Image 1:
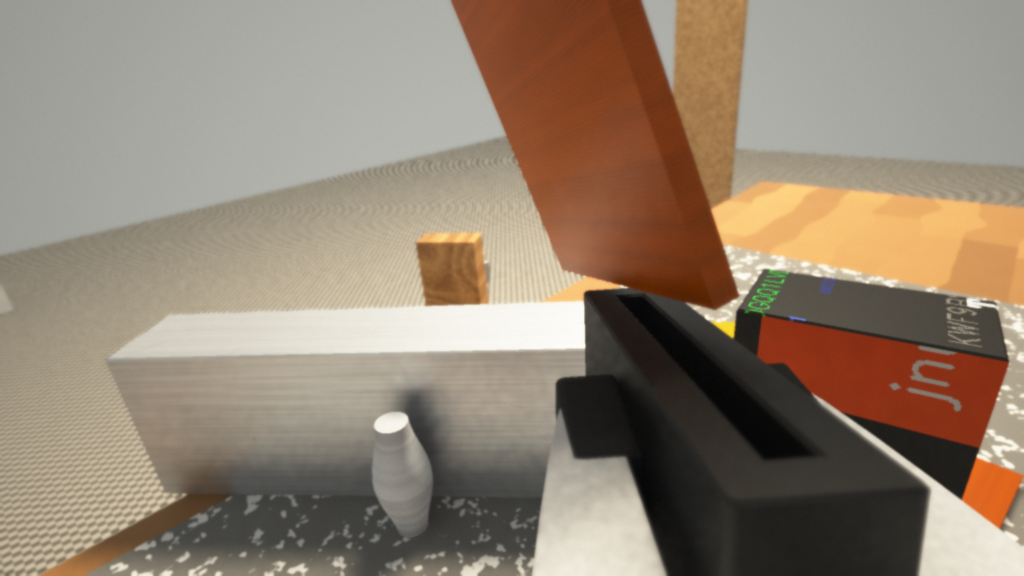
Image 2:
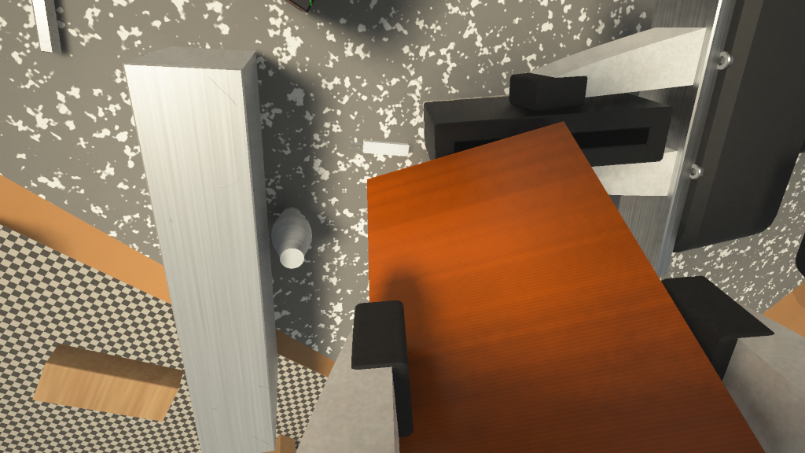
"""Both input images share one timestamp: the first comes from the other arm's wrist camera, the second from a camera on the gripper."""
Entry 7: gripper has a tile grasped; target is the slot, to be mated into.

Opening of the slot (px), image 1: (681, 345)
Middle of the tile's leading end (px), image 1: (627, 280)
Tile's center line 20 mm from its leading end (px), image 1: (586, 174)
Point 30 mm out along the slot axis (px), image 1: (685, 107)
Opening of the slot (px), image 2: (552, 143)
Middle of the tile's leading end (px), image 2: (462, 156)
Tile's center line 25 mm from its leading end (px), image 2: (480, 222)
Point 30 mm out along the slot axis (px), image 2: (603, 180)
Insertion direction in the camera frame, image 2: [-0.05, -0.44, 0.90]
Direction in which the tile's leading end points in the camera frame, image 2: [-0.07, -0.72, 0.69]
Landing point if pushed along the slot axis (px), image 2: (460, 153)
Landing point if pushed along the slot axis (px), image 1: (627, 297)
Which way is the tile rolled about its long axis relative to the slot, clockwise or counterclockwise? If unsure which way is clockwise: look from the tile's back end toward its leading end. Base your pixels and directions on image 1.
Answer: Counterclockwise
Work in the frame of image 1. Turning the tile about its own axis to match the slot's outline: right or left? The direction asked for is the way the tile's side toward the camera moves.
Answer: Left
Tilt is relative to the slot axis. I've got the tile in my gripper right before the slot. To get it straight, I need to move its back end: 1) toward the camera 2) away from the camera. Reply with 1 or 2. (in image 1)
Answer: 2
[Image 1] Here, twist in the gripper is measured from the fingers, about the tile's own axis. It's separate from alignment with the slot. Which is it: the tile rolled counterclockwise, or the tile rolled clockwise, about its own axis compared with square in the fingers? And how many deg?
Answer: 15 degrees counterclockwise
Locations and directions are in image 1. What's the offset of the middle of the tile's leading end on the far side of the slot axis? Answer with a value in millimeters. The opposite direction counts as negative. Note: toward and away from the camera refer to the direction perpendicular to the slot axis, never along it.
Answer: 24.5
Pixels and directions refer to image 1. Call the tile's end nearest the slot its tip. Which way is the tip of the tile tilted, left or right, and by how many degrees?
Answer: Right, 19 degrees
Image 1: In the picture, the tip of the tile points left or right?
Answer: right
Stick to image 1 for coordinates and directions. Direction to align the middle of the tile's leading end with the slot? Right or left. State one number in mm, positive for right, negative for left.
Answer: 7.9
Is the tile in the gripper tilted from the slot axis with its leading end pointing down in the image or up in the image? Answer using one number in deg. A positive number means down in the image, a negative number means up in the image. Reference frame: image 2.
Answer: -20
